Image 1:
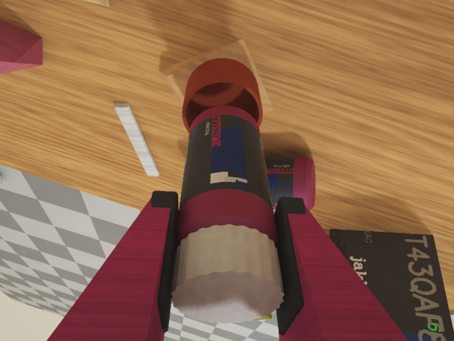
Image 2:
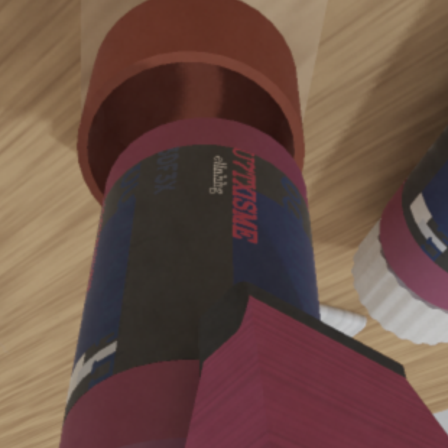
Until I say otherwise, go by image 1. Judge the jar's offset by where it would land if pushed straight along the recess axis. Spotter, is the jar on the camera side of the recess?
No

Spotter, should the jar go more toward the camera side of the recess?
Yes

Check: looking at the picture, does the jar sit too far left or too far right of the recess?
Too far right
